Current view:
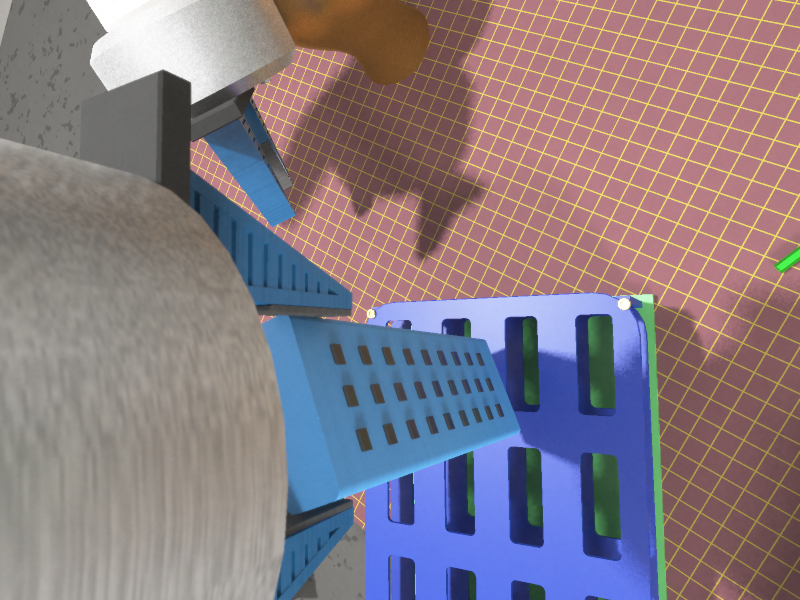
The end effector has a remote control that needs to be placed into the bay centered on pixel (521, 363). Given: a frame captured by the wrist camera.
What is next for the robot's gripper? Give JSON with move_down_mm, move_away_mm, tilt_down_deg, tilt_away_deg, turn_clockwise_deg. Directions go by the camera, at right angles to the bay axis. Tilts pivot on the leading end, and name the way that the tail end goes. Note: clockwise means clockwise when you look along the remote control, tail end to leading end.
{"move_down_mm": -8.0, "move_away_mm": -9.9, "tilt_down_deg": 3, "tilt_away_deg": 2, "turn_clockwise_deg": 22}

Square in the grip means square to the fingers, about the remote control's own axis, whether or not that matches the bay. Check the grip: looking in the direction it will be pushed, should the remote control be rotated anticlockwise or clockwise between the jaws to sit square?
It should be rotated clockwise between the jaws.

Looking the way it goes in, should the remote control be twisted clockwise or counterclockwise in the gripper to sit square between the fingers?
It should be twisted clockwise in the gripper.

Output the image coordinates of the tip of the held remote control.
[487, 389]

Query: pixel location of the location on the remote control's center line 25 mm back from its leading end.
[465, 392]

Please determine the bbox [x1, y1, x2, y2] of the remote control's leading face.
[455, 337, 522, 443]

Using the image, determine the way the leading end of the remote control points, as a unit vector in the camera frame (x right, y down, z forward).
[0.47, 0.11, 0.88]
